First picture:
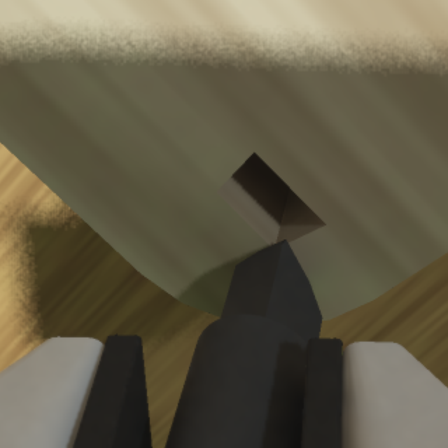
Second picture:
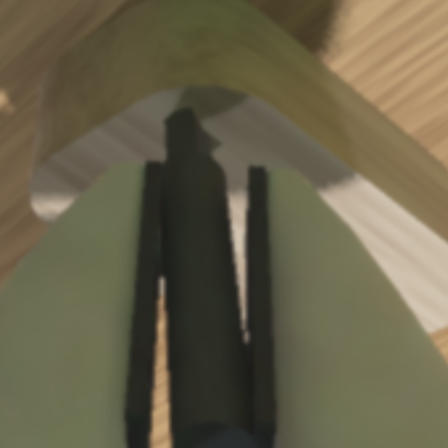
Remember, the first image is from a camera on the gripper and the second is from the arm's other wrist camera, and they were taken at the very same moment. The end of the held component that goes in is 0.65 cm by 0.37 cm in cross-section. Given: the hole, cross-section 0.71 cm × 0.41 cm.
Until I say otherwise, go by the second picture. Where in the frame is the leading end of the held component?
[187, 118]
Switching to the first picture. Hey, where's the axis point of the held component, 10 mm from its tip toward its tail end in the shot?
[257, 377]
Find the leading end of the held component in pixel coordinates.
[283, 264]
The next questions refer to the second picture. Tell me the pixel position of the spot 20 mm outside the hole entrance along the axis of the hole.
[204, 290]
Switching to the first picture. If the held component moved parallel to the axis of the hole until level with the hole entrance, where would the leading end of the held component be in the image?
[283, 262]
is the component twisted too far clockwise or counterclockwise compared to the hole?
clockwise
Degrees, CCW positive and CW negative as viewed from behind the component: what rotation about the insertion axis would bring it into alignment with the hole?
18.6°
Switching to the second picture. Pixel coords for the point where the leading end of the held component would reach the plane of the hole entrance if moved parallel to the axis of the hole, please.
[187, 116]
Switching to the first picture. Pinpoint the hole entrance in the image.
[267, 205]
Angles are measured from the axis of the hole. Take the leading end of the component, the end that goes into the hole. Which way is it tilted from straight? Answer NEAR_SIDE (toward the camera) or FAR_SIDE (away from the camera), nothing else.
NEAR_SIDE
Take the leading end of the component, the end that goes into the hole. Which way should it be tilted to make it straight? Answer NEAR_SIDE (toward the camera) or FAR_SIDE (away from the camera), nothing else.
FAR_SIDE
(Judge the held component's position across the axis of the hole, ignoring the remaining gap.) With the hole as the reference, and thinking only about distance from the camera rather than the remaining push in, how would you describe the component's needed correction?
Closer to the camera
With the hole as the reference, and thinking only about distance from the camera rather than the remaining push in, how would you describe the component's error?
Further from the camera than the target
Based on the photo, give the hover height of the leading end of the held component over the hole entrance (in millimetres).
0.3 mm
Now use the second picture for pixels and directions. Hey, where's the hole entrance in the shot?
[195, 140]
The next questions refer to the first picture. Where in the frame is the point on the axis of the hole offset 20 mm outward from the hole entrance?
[205, 427]
